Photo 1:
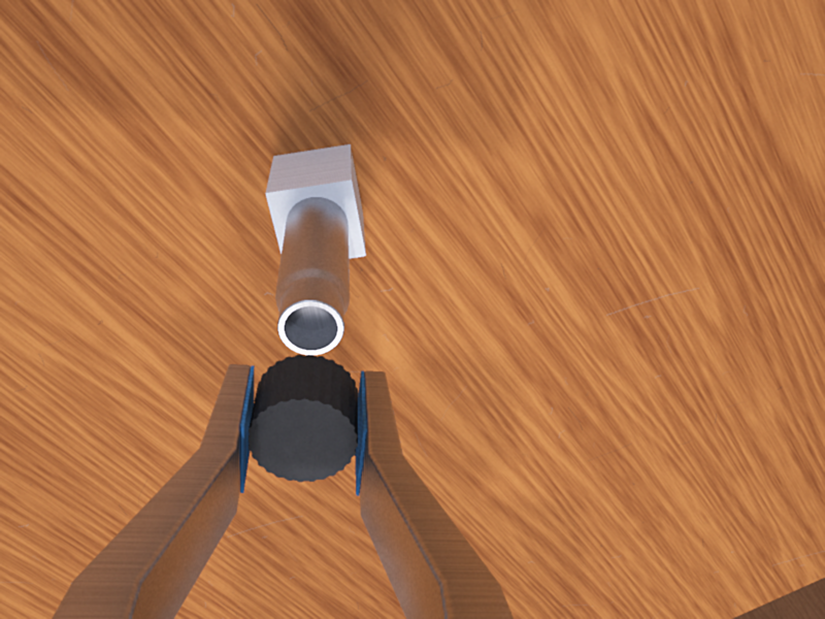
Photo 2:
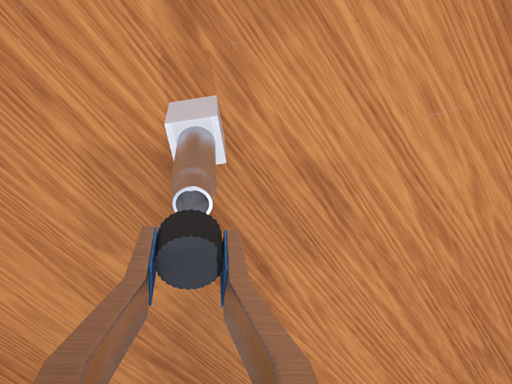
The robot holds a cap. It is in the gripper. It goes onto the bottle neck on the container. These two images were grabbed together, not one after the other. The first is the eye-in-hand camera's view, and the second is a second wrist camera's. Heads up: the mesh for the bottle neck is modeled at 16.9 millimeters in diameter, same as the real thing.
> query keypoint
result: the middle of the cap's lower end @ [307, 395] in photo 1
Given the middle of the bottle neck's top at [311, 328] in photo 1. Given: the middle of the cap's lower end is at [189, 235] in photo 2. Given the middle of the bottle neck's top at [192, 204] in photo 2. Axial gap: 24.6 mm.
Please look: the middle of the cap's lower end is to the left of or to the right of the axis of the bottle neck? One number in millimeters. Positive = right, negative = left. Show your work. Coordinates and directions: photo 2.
Leading end at [189, 235], bottle neck at [192, 204]
Gap along the axis ≈ 24.6 mm
Pushed straight on, it lands at [192, 200]
Its miss has a component of 0.5 px left
Scale that way ≈ 2.46 px/mm
Offset = 0.5 / 2.46 = 0.2 mm
Final answer: -0.2
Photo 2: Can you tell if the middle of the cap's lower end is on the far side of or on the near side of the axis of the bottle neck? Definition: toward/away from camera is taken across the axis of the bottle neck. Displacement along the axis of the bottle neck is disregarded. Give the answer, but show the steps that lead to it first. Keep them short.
Photo 2: leading end at [189, 235], bottle neck at [192, 204]
Photo 1: leading end at [307, 395], bottle neck at [311, 328]
Let g be the gap along the axis, d the offset away from photo 2's camera, and s the offset to the right in photo 2
s ≈ -0.2 mm
In photo 2 it looks 11.4 mm out along the axis: 0.53 g + 0.85 d = 11.4
In photo 1 it looks 15.2 mm out along the axis: 0.56 g - 0.83 d = 15.2
Solving: g = 24.4 mm, d = -1.8 mm
Final answer: Near side
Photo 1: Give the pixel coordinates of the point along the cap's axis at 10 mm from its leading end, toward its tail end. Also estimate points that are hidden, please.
[304, 424]
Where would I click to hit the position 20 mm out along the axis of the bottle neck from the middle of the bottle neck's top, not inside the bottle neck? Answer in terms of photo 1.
[308, 376]
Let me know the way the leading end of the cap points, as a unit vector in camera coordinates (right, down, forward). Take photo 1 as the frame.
[-0.05, -0.52, 0.85]
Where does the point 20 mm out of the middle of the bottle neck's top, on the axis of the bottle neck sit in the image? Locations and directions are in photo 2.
[190, 232]
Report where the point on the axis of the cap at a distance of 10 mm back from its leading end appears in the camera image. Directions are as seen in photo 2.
[189, 253]
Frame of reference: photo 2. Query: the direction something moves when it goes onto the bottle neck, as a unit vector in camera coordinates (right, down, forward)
[-0.09, -0.50, 0.86]
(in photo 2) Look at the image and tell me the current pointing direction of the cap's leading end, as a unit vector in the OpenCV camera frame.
[-0.12, -0.51, 0.85]
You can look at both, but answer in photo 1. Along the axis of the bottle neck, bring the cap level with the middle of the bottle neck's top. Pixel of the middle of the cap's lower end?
[311, 334]
